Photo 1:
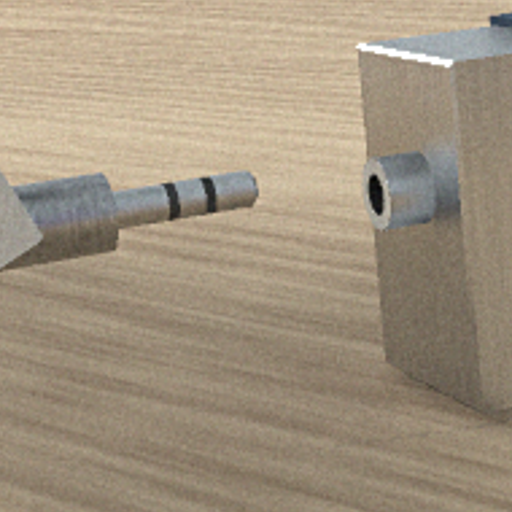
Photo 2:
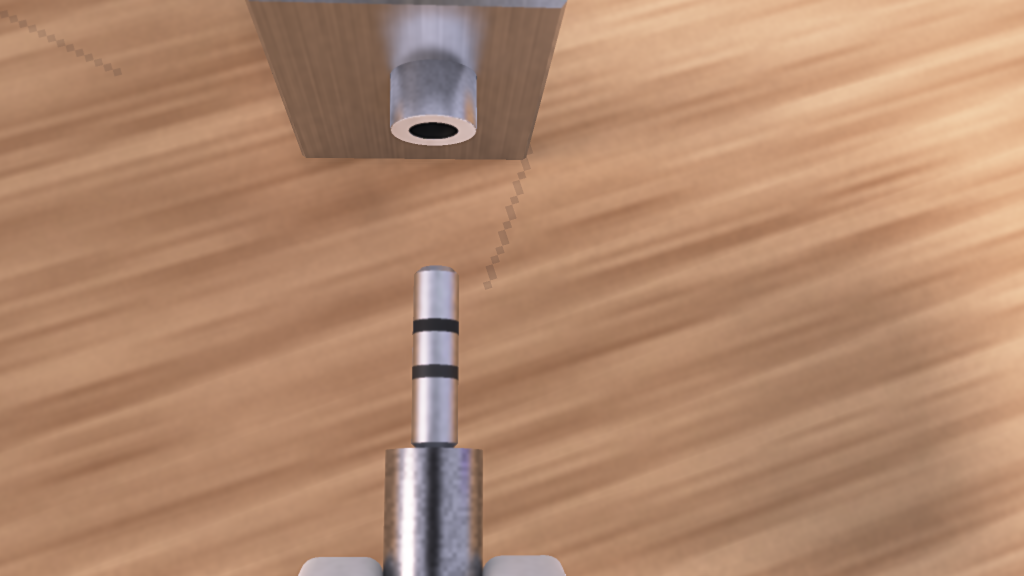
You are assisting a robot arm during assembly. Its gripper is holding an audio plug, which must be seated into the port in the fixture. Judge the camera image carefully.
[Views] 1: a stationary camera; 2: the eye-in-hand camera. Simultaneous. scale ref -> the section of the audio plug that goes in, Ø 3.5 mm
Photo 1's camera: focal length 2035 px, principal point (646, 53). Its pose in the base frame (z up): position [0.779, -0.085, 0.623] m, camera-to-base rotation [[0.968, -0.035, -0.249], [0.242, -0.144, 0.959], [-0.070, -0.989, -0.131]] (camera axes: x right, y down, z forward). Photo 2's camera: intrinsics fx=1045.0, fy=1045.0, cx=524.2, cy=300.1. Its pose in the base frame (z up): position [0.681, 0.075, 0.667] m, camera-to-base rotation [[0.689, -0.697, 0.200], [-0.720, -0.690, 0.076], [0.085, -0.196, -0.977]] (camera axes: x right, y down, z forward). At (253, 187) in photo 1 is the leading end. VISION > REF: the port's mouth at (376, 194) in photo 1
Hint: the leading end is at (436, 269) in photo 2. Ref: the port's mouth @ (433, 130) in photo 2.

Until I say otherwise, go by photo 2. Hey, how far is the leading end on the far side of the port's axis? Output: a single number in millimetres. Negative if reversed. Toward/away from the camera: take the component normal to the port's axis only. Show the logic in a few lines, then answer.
Photo 2: leading end at (436, 269), port at (433, 130)
Photo 1: leading end at (253, 187), port at (376, 194)
Let g be the gap along the axis, d the offset away from photo 2's camera, and s the offset to the right in photo 2
s ≈ 0.2 mm
In photo 2 it looks 10.6 mm out along the axis: 0.94 g + 0.35 d = 10.6
In photo 1 it looks -2.6 mm across the axis (down is positive): 0.98 d + 0.2 s = -2.6
Solving: g = 12.3 mm, d = -2.7 mm
Answer: -2.7
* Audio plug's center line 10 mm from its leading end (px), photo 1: (149, 204)
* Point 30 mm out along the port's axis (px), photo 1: (69, 248)
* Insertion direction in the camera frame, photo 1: [0.86, -0.13, 0.50]
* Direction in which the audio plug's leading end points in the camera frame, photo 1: [0.86, -0.13, 0.49]
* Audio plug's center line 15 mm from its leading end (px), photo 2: (434, 463)
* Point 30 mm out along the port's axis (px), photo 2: (434, 499)
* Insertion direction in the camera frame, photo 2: [-0.02, -0.98, 0.19]
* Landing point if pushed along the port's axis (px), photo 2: (436, 118)
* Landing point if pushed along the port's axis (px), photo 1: (374, 167)

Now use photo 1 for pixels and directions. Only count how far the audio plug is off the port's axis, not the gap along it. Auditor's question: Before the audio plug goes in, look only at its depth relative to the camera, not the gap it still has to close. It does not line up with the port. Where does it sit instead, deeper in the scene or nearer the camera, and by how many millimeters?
Nearer the camera, 0.7 mm

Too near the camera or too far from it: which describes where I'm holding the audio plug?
Too near the camera.

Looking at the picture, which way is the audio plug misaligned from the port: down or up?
Up

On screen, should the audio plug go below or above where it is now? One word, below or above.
below
